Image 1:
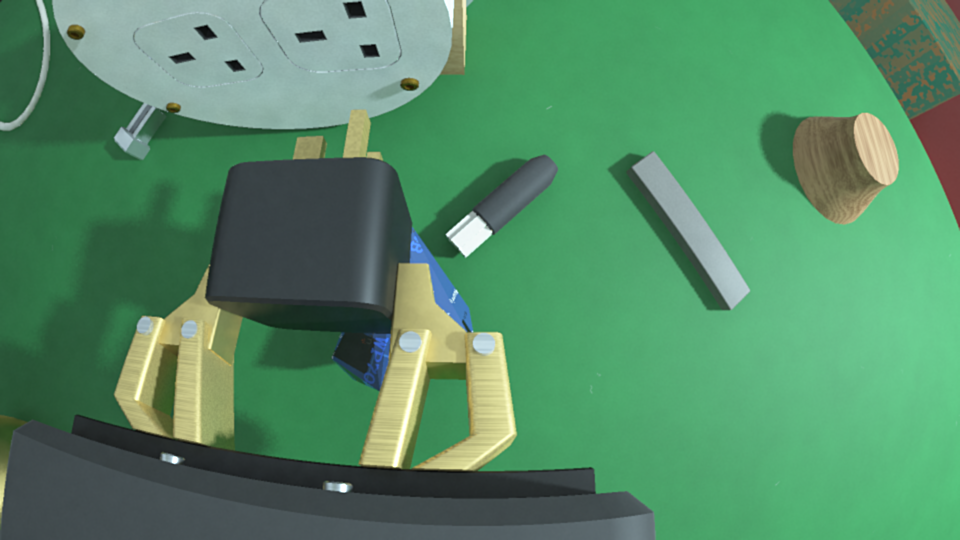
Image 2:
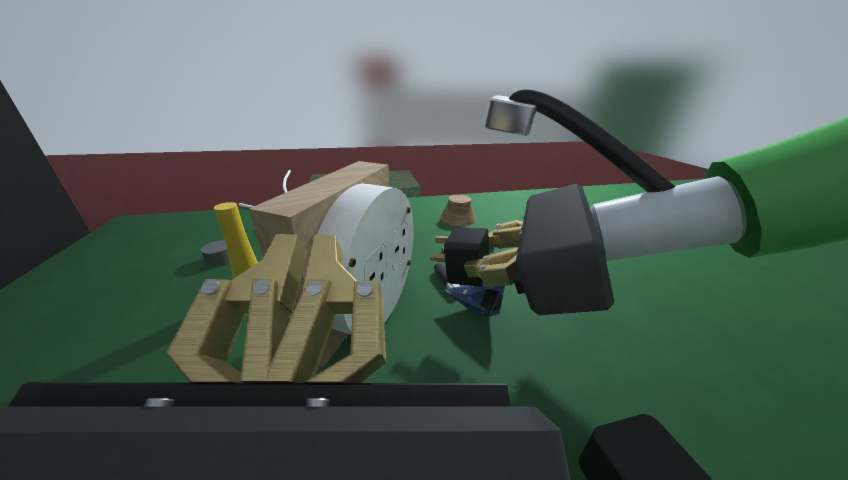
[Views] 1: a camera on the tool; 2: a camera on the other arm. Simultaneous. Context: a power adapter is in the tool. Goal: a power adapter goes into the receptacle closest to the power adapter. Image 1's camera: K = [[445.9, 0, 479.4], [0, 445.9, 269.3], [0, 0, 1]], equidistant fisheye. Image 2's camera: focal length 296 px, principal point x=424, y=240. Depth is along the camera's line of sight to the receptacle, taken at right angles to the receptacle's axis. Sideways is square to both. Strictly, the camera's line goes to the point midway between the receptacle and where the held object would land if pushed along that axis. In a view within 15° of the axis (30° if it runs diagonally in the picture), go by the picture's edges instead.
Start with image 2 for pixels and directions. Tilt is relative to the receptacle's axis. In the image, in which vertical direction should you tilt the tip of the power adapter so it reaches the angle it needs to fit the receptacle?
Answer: Up
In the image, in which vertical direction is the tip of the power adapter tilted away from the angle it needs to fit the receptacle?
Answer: Down
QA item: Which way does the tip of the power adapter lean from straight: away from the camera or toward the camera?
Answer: The tip leans 5° away from the camera.
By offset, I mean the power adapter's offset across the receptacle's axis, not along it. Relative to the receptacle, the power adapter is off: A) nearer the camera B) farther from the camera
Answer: B
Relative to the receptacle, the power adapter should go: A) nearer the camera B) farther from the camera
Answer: A
